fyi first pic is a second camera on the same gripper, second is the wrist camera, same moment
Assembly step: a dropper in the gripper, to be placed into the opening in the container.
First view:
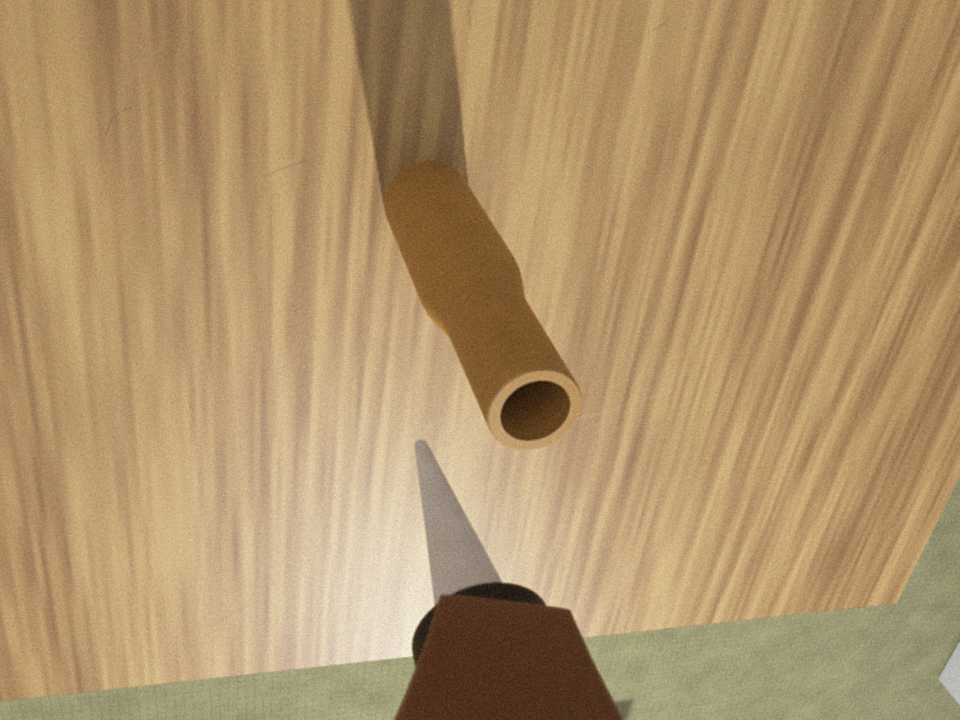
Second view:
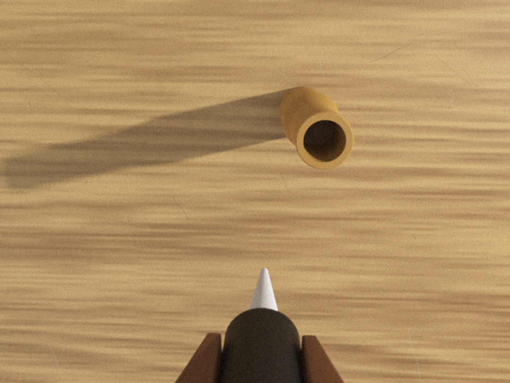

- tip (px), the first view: (420, 444)
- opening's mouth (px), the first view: (535, 411)
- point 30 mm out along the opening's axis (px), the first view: (582, 502)
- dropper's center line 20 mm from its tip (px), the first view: (448, 529)
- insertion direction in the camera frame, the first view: [-0.24, -0.52, 0.82]
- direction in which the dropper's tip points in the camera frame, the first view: [-0.24, -0.52, 0.82]
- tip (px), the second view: (264, 270)
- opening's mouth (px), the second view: (324, 141)
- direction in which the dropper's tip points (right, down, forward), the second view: [0.04, -0.26, 0.96]
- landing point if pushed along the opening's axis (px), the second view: (265, 229)
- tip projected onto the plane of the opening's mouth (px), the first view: (382, 326)
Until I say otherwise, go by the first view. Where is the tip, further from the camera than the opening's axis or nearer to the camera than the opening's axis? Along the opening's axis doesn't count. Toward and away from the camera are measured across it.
nearer
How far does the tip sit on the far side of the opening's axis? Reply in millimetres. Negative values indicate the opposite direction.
-34.4
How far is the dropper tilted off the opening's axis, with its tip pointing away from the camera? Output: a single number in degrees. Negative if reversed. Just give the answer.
0.3
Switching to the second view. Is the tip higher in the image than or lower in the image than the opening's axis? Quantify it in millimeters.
34.4 mm lower
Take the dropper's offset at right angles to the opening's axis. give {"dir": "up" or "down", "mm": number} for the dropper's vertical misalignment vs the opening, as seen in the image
{"dir": "down", "mm": 34.4}
